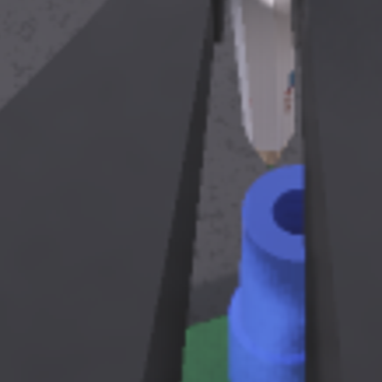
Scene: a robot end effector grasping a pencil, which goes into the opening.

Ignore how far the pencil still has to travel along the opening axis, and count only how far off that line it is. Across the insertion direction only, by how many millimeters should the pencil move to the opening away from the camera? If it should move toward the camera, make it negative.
-5 mm
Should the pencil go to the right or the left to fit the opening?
It should go to the right.
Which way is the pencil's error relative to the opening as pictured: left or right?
Left
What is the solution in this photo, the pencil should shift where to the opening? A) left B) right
B
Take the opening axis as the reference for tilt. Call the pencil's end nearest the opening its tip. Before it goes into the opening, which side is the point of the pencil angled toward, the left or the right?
It's angled toward the right.
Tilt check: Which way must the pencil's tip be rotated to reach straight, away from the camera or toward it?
The tip must be rotated 12° toward the camera.
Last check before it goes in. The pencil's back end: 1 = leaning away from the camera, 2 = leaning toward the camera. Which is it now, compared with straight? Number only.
2
